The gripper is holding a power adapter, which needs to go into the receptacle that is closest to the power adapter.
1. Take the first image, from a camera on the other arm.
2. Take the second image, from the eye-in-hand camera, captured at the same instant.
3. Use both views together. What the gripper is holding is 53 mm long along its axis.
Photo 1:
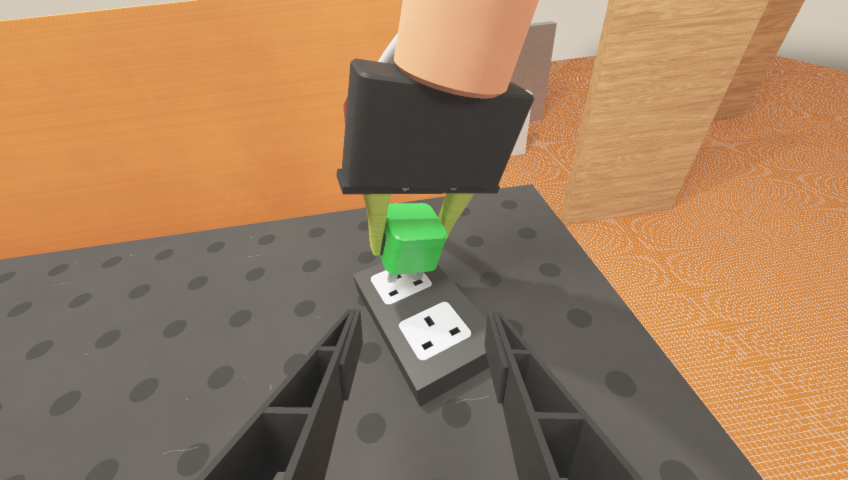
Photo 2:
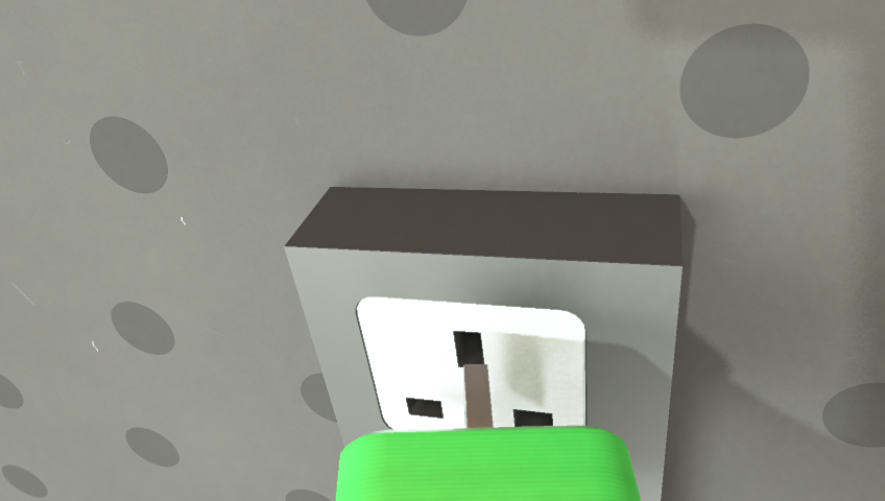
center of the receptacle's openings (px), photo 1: [400, 280]
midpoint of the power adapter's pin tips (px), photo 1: [400, 271]
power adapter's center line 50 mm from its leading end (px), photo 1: [413, 222]
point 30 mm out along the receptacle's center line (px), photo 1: [396, 253]
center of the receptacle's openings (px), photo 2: [473, 379]
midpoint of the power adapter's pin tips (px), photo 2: [473, 403]
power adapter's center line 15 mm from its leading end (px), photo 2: [479, 480]
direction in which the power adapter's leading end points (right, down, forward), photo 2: [-0.02, -0.67, 0.74]
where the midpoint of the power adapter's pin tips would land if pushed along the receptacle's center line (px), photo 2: [482, 372]
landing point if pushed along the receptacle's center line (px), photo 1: [401, 278]
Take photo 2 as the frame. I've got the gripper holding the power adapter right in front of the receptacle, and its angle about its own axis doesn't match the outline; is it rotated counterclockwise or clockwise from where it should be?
It's rotated 8° clockwise from where it should be.
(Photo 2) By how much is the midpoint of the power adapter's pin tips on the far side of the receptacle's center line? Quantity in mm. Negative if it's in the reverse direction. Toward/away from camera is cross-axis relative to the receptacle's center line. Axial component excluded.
-3
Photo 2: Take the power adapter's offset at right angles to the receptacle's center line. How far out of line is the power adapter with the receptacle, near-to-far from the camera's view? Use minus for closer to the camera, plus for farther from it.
-3 mm
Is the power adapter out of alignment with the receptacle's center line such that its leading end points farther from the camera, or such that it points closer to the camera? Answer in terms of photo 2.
closer
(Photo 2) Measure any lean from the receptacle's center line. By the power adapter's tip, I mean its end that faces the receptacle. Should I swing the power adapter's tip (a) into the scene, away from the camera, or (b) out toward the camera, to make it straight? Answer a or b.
a
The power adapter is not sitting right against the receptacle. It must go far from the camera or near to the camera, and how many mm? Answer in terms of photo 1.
Near to the camera, by 3 mm.
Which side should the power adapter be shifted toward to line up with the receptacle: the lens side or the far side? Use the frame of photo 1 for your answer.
the lens side
